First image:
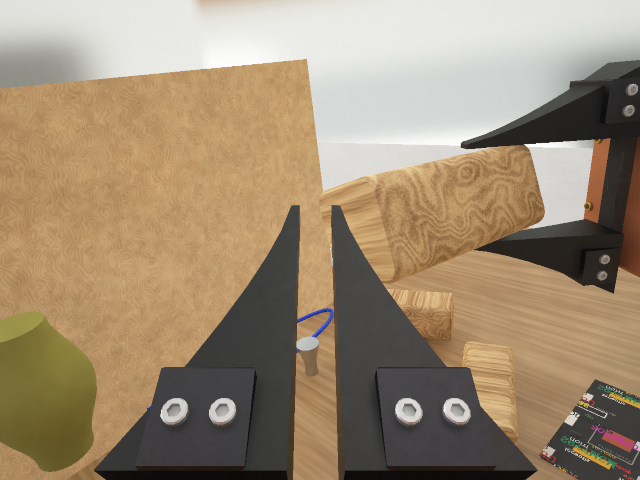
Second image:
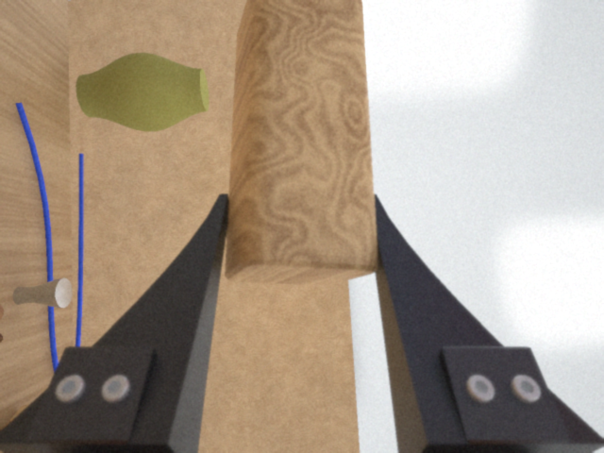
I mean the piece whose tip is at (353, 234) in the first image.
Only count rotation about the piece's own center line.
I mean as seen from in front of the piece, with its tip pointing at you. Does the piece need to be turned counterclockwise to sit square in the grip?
No
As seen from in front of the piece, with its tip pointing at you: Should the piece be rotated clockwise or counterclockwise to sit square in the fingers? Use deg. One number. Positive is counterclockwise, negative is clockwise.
-20
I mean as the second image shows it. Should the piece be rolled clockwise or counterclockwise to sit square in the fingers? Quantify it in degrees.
20° counterclockwise
